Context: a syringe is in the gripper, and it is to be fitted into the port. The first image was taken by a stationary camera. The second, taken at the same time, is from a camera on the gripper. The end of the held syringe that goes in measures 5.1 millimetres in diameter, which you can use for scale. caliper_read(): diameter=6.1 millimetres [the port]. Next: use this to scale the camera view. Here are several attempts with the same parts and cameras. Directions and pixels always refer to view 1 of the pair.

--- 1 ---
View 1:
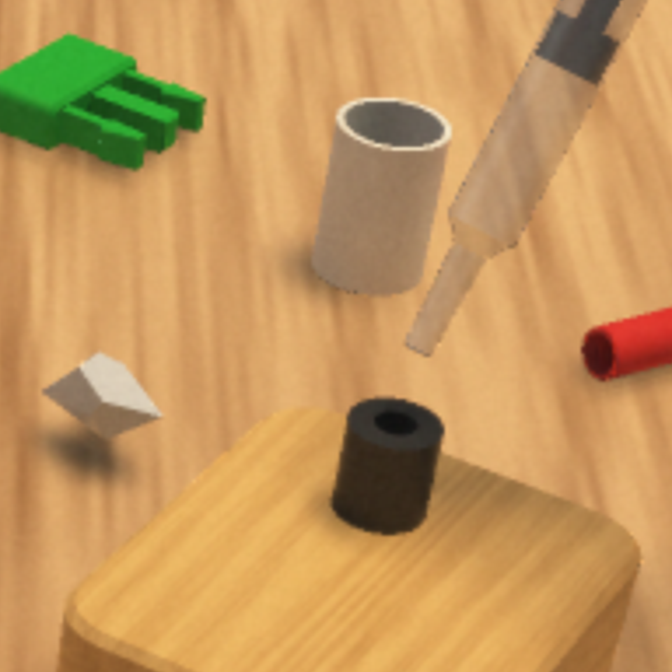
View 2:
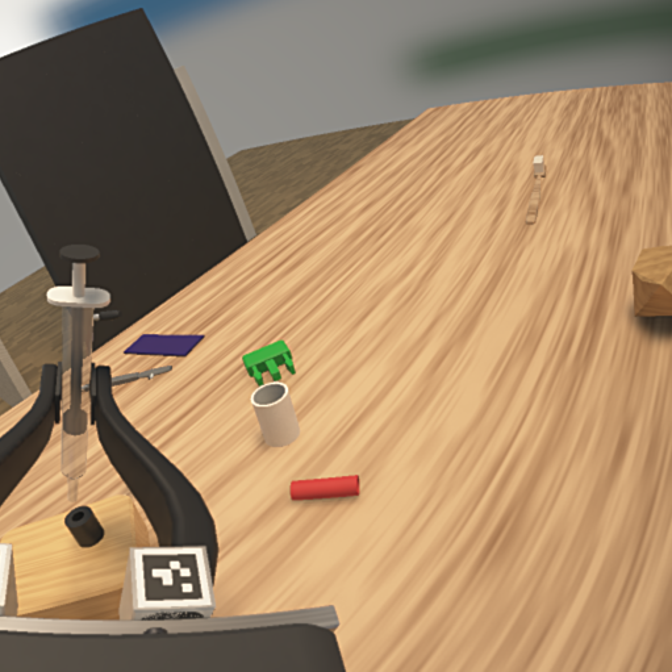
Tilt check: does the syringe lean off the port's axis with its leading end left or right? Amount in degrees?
left, 16.7°
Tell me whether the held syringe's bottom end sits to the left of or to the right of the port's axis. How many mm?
right, 0.8 mm
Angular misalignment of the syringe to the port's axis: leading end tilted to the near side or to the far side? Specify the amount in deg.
near side, 23.2°
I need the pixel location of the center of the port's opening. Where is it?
(395, 423)

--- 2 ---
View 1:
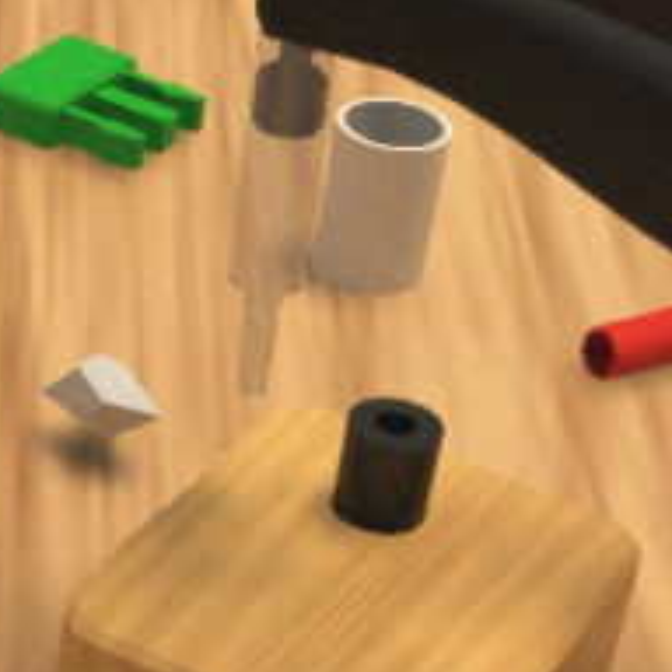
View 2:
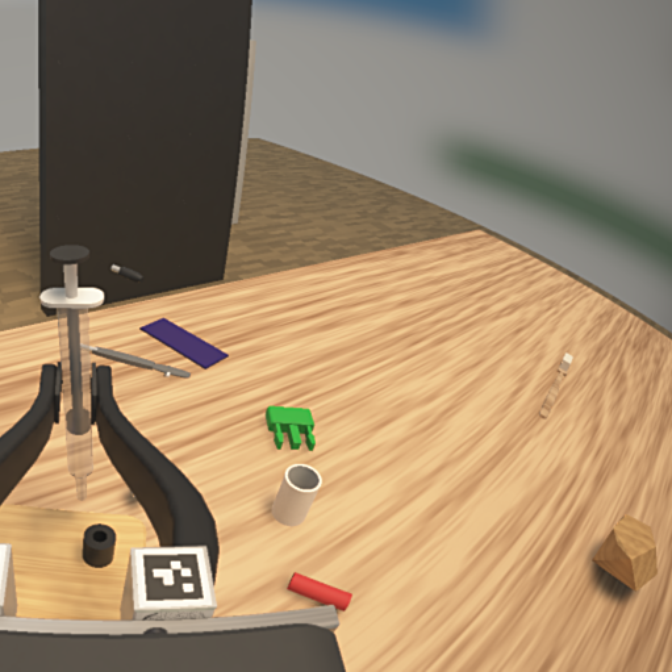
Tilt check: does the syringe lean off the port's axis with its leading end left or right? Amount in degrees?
right, 1.3°
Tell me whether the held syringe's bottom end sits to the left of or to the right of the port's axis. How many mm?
left, 20.2 mm
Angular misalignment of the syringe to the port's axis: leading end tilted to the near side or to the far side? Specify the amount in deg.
far side, 3.4°
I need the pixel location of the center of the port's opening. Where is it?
(395, 423)

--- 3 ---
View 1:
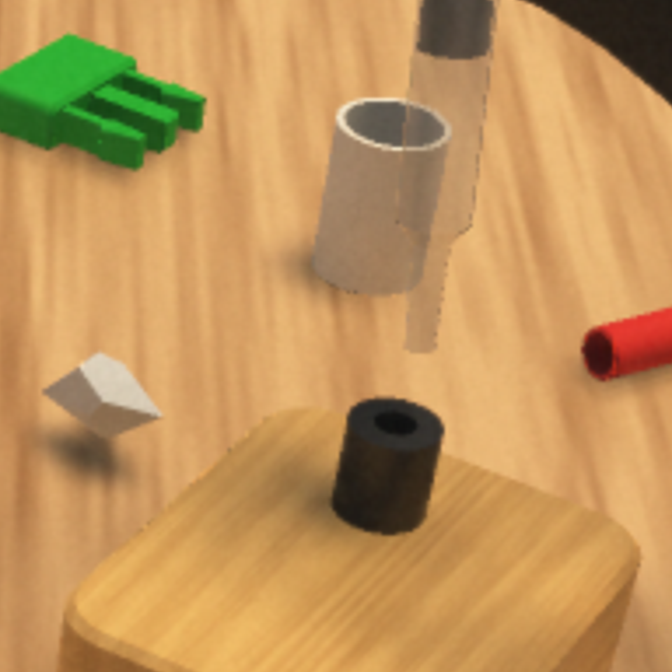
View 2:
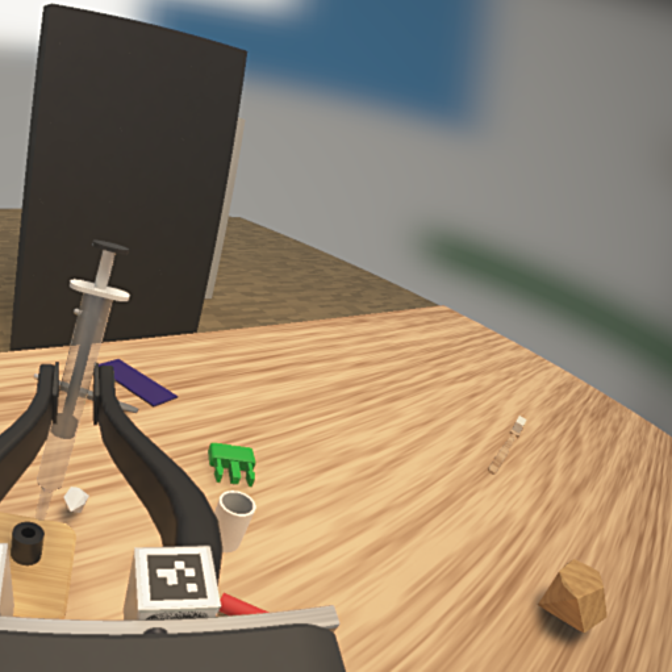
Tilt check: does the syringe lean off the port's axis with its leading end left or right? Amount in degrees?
right, 5.1°
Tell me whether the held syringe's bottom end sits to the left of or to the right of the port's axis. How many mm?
right, 1.1 mm
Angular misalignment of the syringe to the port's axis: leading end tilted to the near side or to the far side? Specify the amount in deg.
near side, 8.1°
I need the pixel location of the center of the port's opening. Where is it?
(395, 423)

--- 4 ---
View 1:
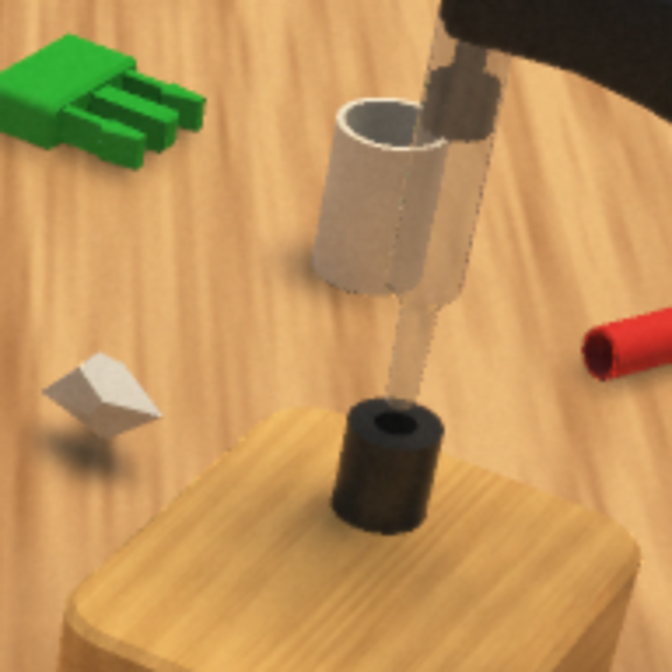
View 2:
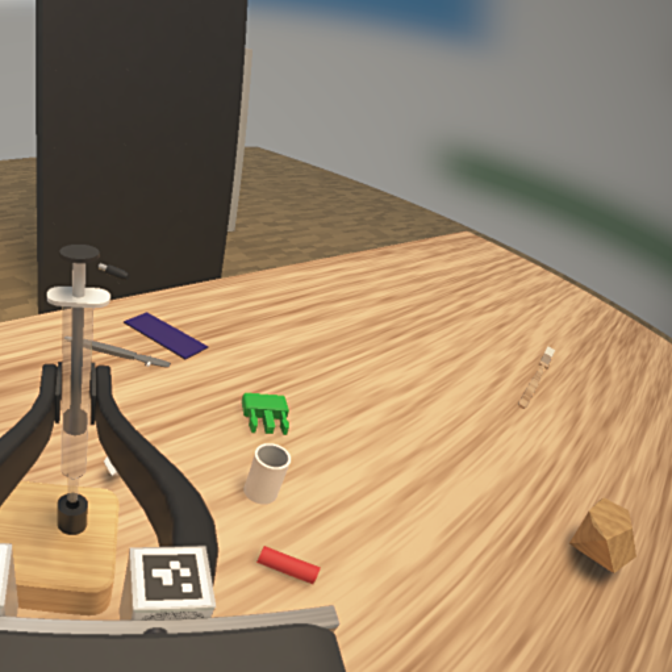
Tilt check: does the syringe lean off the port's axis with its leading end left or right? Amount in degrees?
0.0°
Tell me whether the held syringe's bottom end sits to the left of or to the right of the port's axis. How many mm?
0.0 mm
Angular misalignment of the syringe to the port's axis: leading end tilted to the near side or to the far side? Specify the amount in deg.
0.0°
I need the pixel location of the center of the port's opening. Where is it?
(395, 423)

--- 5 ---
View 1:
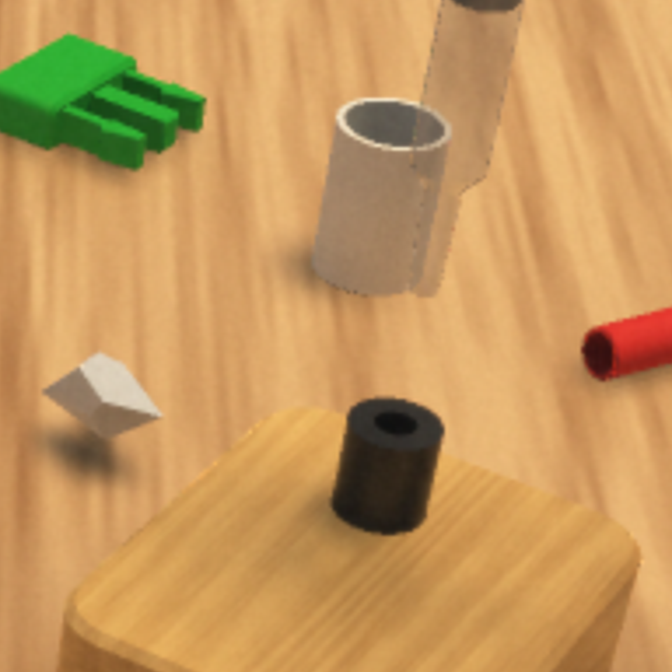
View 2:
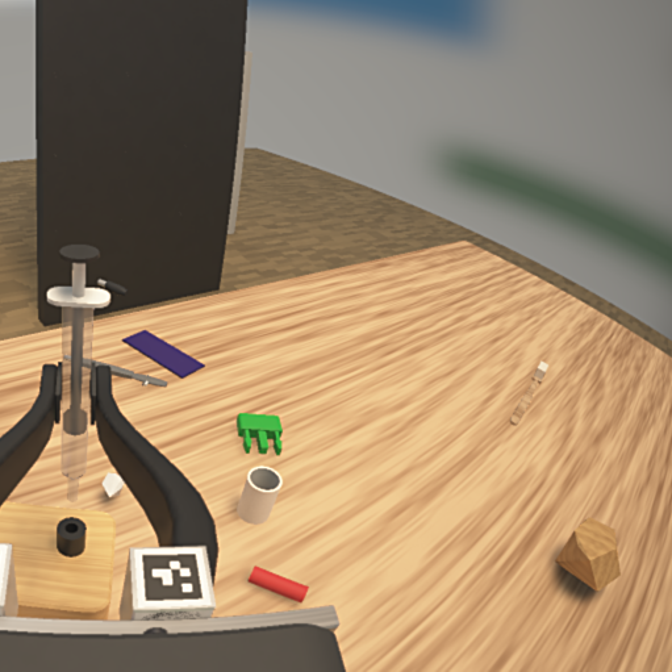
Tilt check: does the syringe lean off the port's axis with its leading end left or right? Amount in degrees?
0.0°
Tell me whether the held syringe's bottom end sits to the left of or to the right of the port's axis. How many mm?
0.0 mm
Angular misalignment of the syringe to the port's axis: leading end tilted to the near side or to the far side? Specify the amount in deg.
0.0°
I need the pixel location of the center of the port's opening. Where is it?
(395, 423)

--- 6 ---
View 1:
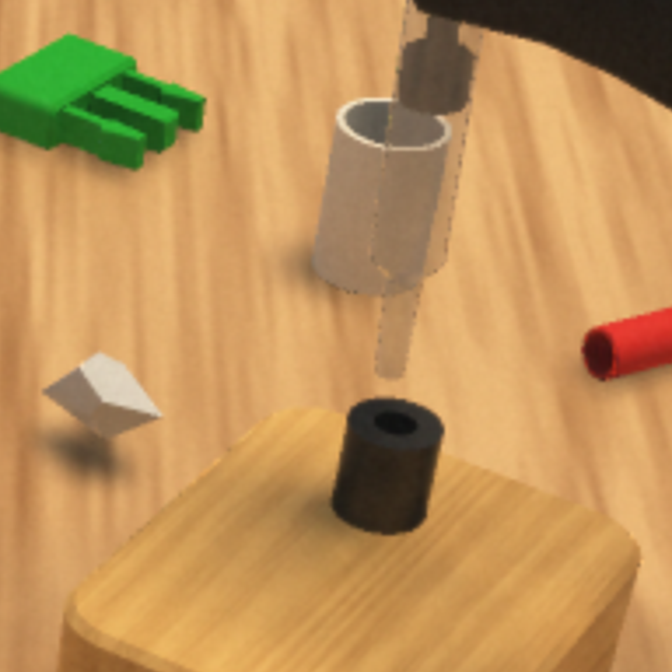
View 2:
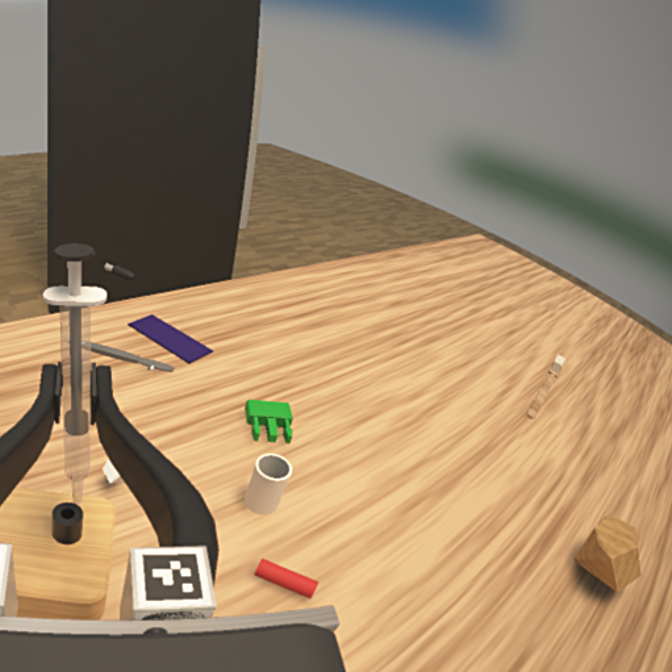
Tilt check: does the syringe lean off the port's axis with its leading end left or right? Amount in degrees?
right, 2.2°
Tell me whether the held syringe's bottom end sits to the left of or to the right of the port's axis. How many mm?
left, 2.2 mm
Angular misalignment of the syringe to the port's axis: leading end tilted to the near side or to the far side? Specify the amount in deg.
far side, 1.5°
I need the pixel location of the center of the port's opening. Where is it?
(395, 423)
